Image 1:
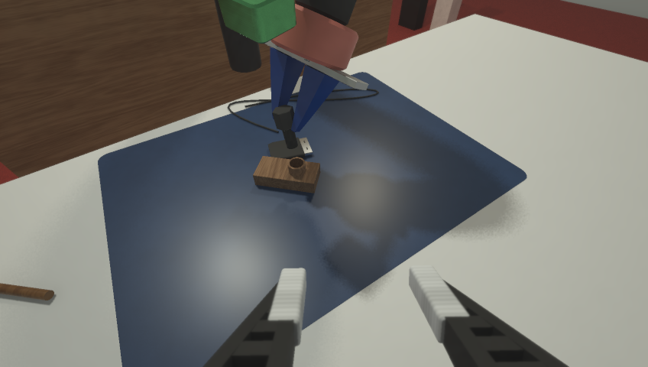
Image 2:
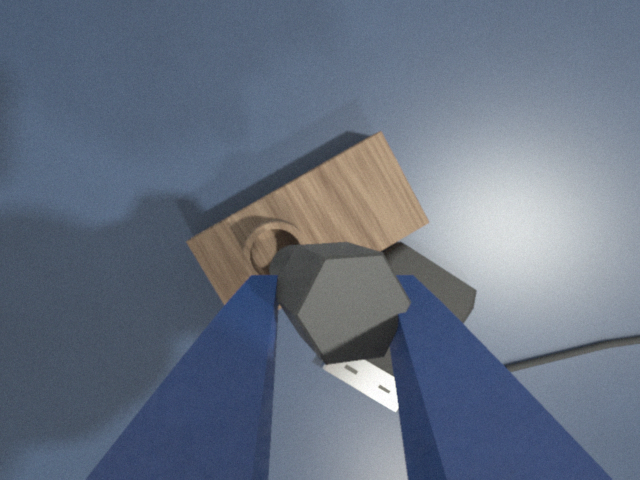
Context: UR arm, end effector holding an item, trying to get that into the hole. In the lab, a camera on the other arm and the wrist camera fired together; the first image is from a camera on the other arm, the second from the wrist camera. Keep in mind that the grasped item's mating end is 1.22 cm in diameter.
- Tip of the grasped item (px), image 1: (292, 145)
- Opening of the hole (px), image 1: (296, 162)
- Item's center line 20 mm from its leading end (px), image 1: (287, 129)
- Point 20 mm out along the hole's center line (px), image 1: (294, 149)
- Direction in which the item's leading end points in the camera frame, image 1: [0.16, 0.75, 0.64]
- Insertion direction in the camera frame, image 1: [0.01, 0.68, 0.74]
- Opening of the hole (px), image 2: (276, 255)
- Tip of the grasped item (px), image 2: (293, 269)
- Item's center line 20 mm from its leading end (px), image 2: (316, 284)
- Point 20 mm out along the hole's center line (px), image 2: (277, 266)
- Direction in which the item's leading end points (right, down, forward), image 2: [-0.28, -0.09, 0.96]
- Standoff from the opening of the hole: 22.3 mm
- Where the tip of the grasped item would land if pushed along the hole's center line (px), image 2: (289, 256)
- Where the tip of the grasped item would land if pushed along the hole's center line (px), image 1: (294, 161)
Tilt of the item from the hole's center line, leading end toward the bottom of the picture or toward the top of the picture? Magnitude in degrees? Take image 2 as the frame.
0°
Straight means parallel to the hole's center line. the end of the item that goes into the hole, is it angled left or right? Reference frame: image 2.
left
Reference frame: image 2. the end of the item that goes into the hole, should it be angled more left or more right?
right
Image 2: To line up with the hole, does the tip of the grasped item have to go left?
Yes
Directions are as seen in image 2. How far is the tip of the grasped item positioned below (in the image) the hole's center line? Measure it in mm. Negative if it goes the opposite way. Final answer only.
0.4
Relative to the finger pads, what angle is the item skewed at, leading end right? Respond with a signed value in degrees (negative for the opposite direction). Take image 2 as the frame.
-16
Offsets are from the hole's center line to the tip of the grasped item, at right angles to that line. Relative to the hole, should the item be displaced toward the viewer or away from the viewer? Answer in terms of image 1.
Toward the viewer
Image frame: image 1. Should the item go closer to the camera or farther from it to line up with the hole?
Closer
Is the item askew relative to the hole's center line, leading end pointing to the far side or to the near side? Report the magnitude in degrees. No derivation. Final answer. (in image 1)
8° to the near side
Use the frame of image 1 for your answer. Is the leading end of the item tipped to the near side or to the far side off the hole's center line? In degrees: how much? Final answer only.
8° to the near side
